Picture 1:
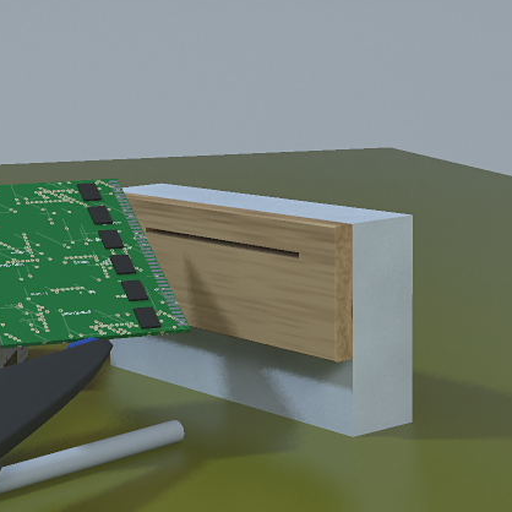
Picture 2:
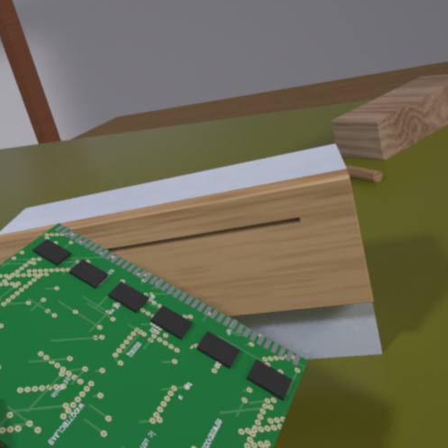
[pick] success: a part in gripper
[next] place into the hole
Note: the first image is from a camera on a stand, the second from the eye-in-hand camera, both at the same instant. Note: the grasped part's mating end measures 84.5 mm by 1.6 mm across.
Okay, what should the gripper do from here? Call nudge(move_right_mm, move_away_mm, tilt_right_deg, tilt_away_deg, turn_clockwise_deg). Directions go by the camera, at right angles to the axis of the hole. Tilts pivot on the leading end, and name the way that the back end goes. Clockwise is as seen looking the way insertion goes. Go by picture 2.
nudge(-2.1, 2.4, 15, -10, -30)
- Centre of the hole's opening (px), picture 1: (217, 242)
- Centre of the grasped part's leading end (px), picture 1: (151, 250)
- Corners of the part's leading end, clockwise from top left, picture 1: (119, 181), (189, 324), (188, 328), (118, 184)
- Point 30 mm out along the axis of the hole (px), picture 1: (152, 251)
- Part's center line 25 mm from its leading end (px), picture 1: (83, 255)
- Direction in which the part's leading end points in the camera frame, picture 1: [0.96, -0.06, 0.26]
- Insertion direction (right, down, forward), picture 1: [0.83, -0.10, 0.55]
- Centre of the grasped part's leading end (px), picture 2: (168, 285)
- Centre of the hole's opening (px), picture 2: (177, 240)
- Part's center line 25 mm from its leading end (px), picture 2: (124, 336)
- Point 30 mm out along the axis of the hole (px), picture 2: (161, 283)
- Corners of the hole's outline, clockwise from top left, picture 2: (75, 253), (295, 217), (296, 223), (77, 258)
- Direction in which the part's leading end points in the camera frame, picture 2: [0.55, -0.38, 0.75]
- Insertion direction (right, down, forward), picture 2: [0.27, -0.34, 0.90]
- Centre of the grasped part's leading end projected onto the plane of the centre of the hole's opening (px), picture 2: (185, 236)
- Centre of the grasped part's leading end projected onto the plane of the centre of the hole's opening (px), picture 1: (223, 240)
